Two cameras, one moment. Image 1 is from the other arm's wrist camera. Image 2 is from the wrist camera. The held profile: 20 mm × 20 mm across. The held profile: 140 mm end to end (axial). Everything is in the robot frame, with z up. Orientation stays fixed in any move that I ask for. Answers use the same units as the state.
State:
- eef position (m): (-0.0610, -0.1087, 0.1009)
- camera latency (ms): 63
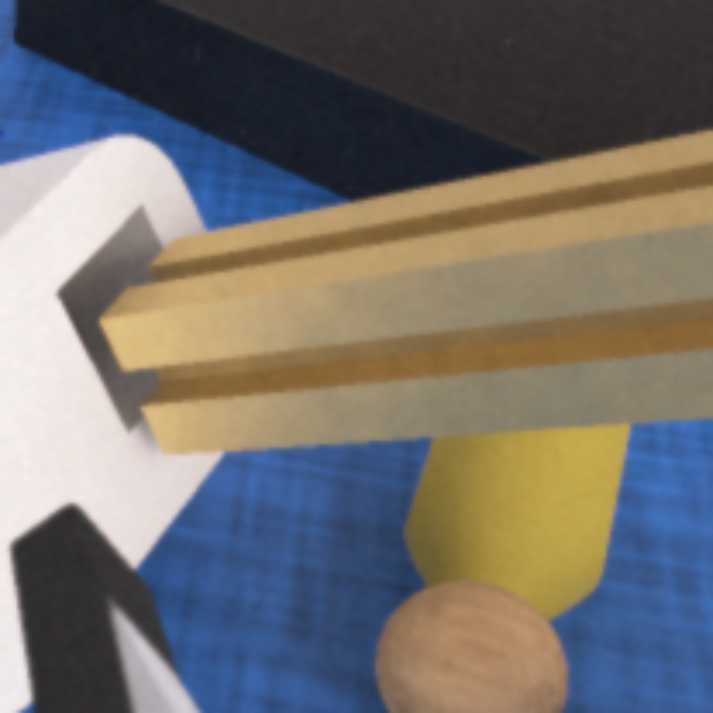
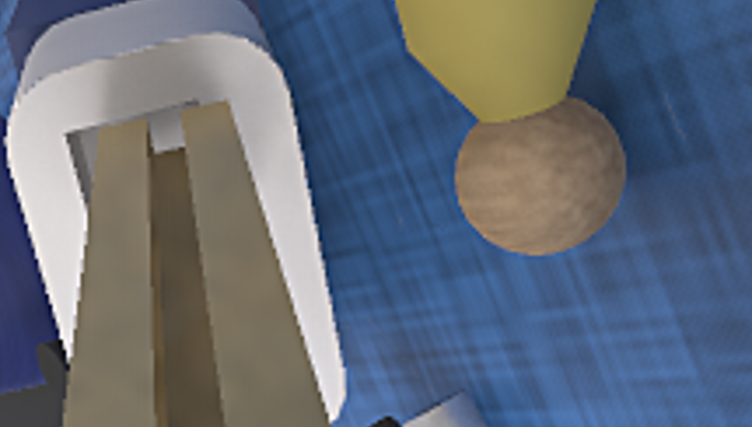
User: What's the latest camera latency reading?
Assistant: 63 ms

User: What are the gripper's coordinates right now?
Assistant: (-0.0610, -0.1087, 0.1009)
